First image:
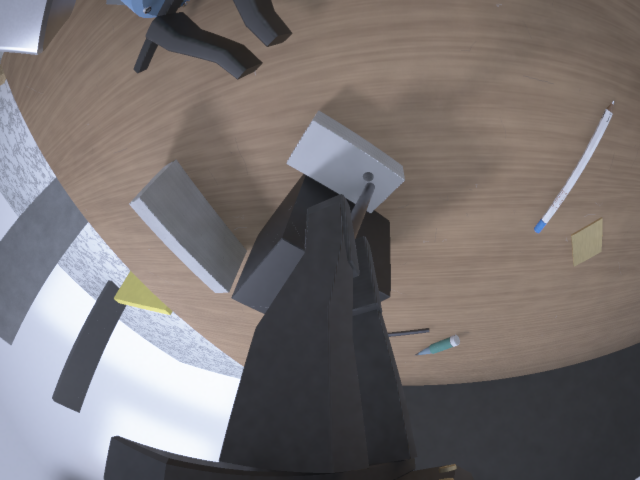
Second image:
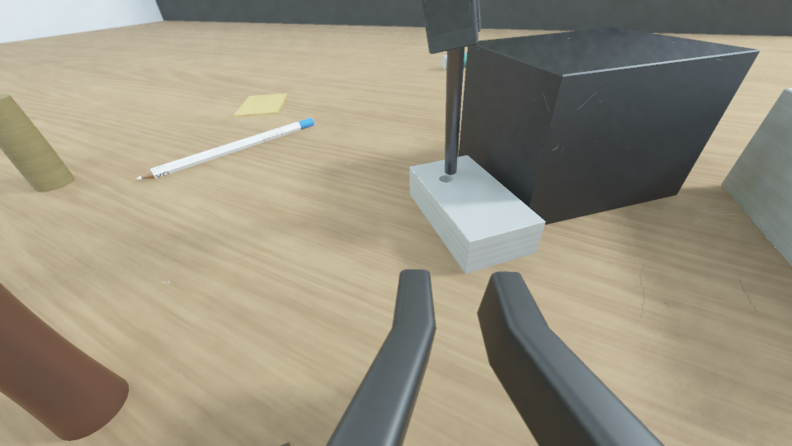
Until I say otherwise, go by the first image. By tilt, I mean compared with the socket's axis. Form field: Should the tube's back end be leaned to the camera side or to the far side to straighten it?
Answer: The back end should be leaned 17° to the far side.
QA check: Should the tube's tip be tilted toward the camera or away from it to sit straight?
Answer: The tip should be tilted 17° toward the camera.
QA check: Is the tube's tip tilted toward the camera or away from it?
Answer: The tip is tilted 17° away from the camera.
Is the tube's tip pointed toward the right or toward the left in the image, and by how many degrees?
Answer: Toward the right, 7°
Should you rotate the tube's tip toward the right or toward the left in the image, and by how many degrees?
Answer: Toward the left, 7°
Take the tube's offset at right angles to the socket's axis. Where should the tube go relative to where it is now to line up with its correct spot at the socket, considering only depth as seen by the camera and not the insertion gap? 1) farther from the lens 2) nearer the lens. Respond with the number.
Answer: 2
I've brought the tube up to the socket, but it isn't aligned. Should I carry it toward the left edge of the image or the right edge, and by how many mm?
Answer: The left edge, 1.5 mm
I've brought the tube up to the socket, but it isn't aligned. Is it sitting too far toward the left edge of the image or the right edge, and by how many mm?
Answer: The right edge, 1.5 mm
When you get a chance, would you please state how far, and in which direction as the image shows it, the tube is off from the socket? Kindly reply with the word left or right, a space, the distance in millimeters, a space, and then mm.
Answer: right 1.5 mm
